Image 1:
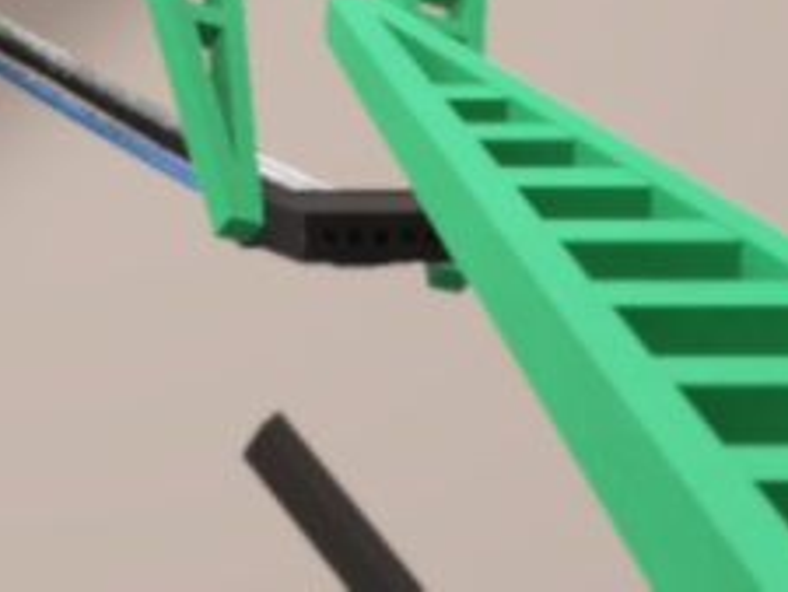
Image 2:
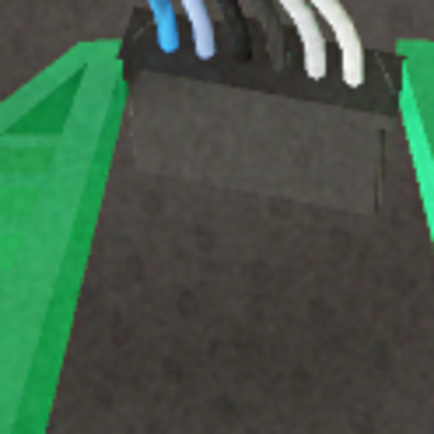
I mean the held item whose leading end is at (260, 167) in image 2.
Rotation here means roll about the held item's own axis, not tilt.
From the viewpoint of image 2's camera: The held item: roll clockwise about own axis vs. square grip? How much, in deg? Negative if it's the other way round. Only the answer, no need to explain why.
13

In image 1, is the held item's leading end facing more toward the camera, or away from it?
toward

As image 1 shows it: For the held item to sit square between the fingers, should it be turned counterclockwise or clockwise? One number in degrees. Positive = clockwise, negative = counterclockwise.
13
